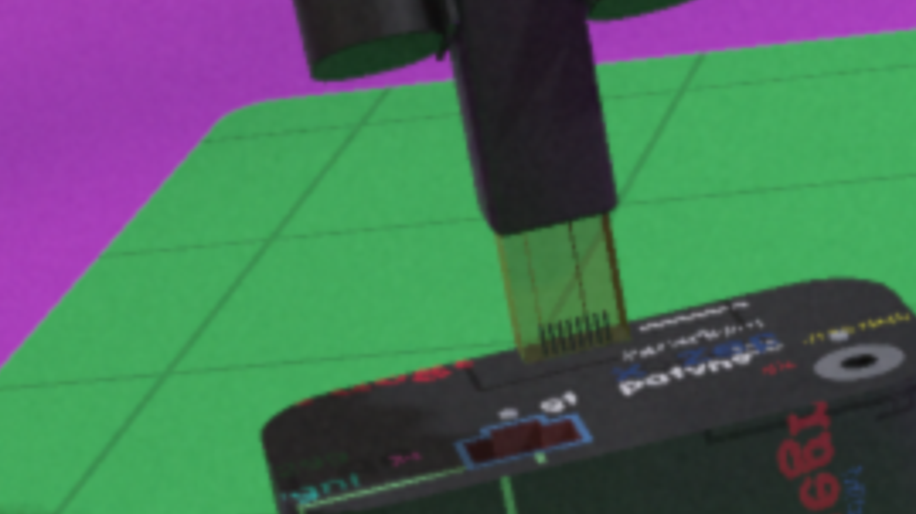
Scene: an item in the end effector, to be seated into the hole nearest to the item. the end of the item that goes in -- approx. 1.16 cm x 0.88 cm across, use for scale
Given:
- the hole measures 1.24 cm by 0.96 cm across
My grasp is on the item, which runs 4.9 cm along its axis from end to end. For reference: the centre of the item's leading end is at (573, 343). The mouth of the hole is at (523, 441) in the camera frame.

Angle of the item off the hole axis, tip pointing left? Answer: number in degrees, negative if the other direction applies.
0

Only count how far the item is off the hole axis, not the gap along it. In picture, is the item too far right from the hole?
Yes

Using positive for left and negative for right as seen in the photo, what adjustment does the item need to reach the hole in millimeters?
+7 mm

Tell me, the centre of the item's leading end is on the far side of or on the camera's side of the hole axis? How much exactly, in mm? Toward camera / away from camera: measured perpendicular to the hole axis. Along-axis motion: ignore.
camera's side, 4 mm

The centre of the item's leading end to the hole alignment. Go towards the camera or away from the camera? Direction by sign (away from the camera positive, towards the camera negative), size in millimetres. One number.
4

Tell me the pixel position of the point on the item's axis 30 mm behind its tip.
(524, 73)

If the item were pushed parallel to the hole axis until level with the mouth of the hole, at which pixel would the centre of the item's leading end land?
(591, 443)

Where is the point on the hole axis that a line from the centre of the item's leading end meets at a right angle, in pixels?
(504, 342)
